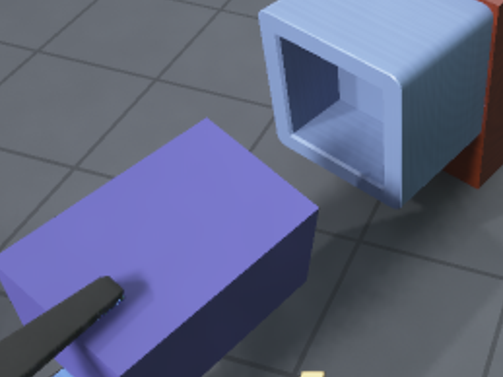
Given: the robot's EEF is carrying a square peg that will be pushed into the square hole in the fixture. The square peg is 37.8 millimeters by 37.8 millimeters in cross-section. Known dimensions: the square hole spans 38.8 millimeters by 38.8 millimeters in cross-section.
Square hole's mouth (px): (331, 115)
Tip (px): (259, 203)
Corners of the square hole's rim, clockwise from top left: (277, 36), (380, 90), (382, 188), (291, 135)
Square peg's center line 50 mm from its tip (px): (98, 330)
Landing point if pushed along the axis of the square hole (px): (356, 127)
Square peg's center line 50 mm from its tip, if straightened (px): (98, 330)
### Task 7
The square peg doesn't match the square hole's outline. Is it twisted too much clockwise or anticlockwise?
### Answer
clockwise
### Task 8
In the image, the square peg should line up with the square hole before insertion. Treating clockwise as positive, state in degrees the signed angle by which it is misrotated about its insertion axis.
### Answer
+13°
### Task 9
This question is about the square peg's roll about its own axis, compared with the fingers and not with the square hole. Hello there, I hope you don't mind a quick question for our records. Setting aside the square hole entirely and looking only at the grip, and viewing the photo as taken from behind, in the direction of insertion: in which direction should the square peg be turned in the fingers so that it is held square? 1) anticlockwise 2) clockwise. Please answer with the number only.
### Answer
2
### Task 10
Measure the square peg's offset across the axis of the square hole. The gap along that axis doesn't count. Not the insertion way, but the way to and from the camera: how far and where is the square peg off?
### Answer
6 mm too close to the camera
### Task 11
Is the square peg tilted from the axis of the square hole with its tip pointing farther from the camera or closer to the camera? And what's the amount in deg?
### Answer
0 degrees
